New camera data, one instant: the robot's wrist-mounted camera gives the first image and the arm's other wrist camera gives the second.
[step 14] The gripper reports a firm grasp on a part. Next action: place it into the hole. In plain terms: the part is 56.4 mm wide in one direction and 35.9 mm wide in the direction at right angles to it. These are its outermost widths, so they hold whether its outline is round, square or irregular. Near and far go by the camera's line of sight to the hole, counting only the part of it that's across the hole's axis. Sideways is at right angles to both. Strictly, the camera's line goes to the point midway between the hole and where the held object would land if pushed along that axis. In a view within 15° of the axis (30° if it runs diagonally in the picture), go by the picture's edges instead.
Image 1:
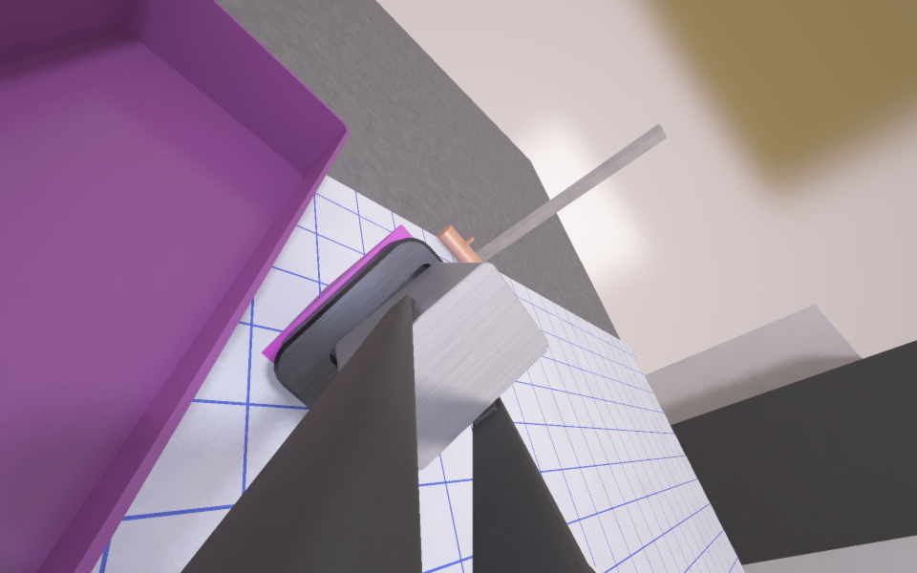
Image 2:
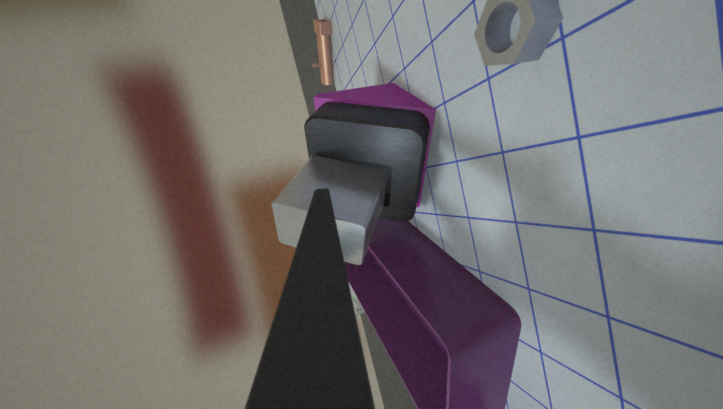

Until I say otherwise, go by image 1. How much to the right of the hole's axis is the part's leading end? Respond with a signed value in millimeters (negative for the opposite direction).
2
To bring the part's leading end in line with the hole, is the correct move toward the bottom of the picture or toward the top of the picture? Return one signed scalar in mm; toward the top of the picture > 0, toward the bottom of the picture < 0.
-2
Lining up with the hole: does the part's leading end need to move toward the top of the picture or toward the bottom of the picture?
down
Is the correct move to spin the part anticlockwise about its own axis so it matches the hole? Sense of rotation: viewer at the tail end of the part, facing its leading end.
yes
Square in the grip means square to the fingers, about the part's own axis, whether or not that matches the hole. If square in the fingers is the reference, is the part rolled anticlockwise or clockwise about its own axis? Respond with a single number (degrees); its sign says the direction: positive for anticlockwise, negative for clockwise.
-4.4
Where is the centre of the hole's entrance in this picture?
(408, 337)
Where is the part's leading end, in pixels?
(414, 333)
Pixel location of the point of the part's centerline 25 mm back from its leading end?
(429, 345)
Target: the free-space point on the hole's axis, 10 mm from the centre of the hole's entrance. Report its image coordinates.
(412, 341)
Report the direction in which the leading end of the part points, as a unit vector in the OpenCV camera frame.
[-0.32, -0.06, 0.94]
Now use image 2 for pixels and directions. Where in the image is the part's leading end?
(347, 183)
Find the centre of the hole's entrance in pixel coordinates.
(352, 181)
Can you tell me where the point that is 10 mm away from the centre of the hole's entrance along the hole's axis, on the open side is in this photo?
(348, 189)
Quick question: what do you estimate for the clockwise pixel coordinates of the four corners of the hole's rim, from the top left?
(313, 153), (392, 165), (389, 207), (318, 194)
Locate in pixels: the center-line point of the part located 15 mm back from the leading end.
(340, 195)
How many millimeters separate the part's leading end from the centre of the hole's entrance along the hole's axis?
3 mm
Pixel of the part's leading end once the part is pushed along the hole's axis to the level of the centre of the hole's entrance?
(348, 180)
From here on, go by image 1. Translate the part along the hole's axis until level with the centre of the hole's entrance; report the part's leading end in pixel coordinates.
(412, 332)
